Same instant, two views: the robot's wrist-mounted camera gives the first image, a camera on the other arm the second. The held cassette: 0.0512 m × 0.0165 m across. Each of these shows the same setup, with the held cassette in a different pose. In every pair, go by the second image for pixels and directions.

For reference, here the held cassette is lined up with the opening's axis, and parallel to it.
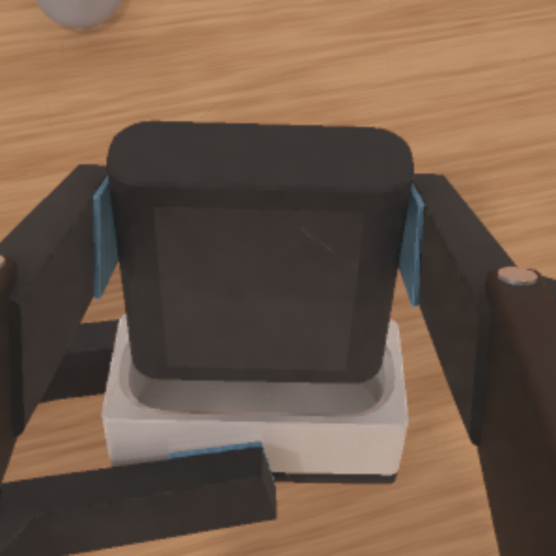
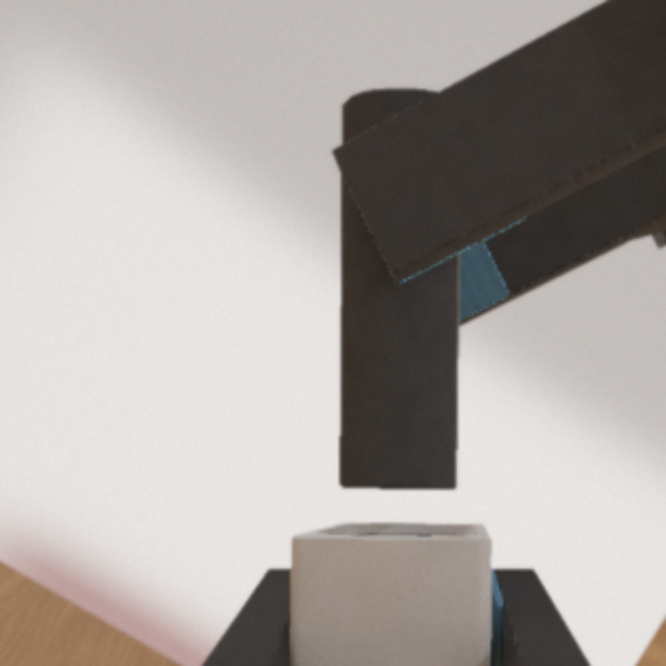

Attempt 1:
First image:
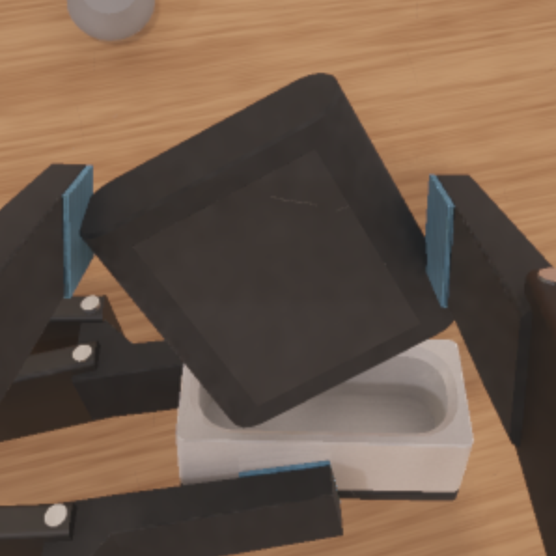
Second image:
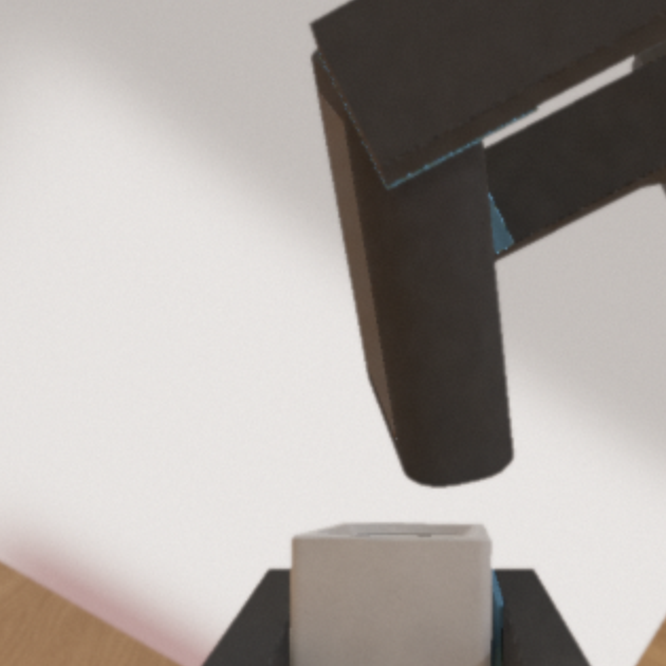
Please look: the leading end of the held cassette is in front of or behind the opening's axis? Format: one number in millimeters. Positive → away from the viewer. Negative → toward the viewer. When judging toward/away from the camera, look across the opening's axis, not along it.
2.1

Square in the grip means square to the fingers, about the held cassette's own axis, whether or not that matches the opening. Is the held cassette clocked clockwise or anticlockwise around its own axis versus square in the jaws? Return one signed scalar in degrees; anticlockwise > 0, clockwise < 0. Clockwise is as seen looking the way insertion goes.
9

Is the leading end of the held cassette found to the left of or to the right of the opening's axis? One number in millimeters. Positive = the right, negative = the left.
4.5

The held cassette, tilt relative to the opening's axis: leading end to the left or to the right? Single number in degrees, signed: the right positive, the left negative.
8

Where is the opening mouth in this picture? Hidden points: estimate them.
(404,528)

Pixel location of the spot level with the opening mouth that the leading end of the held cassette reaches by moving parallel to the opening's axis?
(432,528)

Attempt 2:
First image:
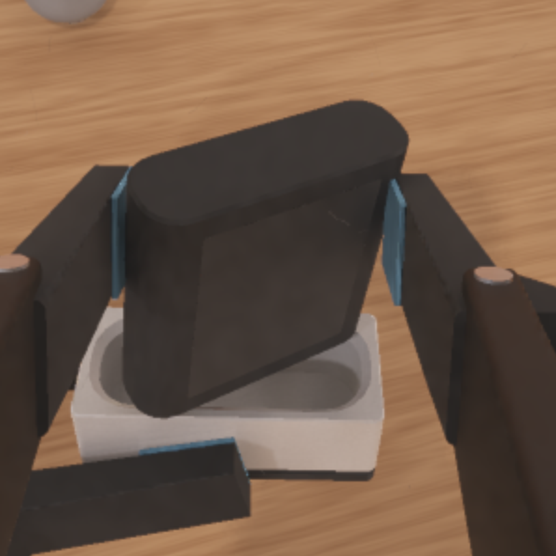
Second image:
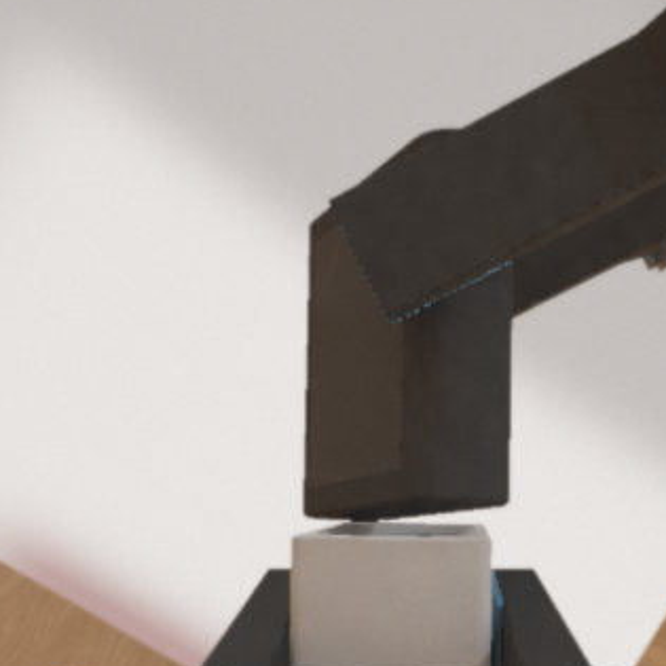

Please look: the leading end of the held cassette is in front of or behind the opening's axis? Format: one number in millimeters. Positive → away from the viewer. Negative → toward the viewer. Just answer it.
2.8

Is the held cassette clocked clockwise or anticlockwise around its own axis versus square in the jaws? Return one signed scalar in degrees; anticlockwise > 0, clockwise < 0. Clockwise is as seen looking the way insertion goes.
31

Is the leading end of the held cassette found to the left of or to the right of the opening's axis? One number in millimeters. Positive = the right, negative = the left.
-1.4

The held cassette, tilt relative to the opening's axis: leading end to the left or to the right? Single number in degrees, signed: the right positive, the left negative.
0

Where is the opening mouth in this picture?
(404,528)

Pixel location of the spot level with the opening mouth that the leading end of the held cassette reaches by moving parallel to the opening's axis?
(395,527)
